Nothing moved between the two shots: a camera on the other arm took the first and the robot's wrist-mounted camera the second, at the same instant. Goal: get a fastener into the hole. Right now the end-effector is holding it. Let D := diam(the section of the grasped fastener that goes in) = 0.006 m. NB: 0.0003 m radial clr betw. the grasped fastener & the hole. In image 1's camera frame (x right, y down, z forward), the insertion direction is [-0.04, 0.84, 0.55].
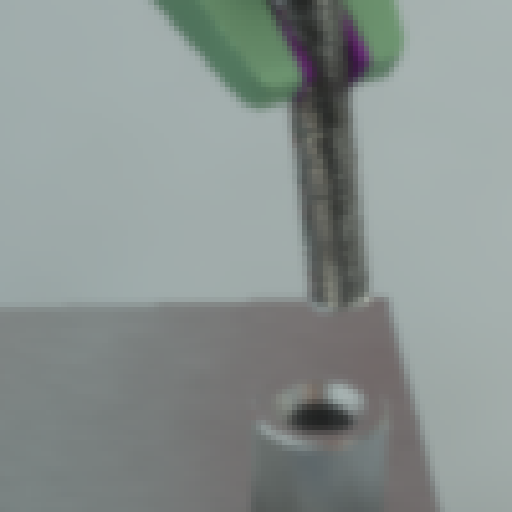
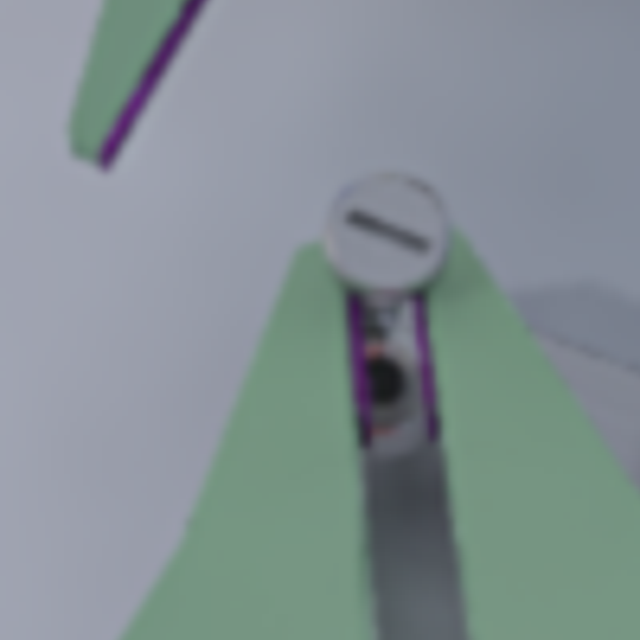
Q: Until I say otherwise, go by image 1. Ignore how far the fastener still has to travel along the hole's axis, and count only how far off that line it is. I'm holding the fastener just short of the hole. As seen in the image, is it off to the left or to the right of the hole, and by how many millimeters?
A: To the right, 1.6 mm

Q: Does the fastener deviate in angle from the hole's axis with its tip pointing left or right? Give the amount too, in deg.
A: right, 7 degrees

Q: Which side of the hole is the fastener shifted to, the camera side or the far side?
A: The camera side, 2.5 mm.

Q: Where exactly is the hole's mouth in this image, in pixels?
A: (320, 407)

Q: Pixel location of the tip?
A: (339, 299)

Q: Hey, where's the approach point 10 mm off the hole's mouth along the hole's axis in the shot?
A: (322, 321)

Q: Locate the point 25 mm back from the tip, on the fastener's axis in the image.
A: (315, 50)

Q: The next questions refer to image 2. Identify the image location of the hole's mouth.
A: (378, 377)

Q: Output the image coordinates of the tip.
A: (371, 319)

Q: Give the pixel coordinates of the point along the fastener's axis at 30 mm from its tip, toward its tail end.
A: (384, 253)

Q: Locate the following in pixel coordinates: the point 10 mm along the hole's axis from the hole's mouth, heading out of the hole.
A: (374, 355)

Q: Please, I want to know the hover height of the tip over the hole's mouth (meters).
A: 0.0138 m

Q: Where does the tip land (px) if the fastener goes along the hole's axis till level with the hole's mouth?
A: (377, 352)

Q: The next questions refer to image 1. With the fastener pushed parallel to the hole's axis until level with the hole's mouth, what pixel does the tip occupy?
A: (336, 421)

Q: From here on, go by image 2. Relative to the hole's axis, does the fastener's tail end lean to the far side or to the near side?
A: near side

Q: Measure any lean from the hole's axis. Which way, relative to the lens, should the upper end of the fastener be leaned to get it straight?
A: Away from the lens
